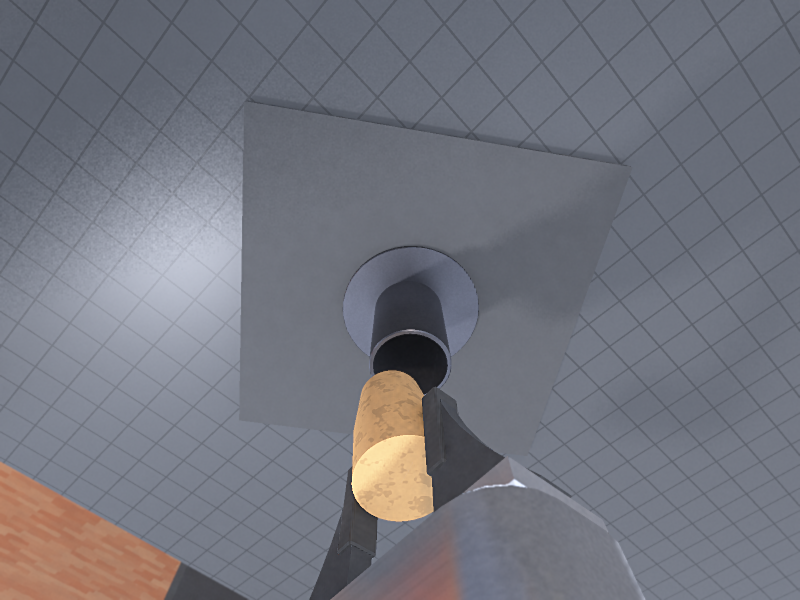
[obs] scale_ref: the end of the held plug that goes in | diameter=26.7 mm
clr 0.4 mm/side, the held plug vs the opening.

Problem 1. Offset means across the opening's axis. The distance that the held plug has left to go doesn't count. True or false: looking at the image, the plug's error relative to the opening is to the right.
False

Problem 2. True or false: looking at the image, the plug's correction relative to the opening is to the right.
True

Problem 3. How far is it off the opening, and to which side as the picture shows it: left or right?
7.1 mm to the left

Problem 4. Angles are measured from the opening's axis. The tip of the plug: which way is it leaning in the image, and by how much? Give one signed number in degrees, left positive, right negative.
6°

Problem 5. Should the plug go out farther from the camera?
No

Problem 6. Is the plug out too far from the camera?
Yes

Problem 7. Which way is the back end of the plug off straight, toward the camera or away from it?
Toward the camera, by 6°.

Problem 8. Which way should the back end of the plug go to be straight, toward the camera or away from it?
Away from the camera, by 6°.
